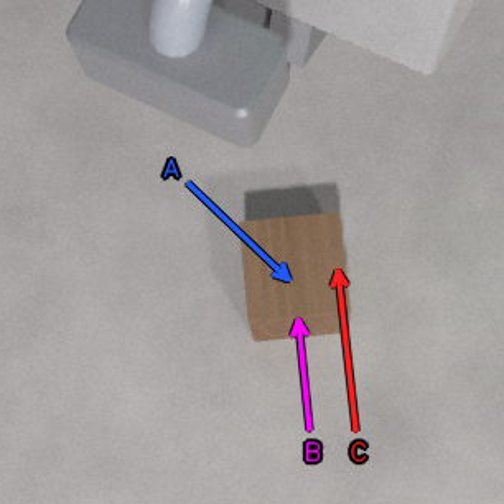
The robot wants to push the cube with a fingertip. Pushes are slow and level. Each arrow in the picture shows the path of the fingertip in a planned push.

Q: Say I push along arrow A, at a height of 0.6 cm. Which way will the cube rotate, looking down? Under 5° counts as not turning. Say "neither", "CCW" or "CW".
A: CCW
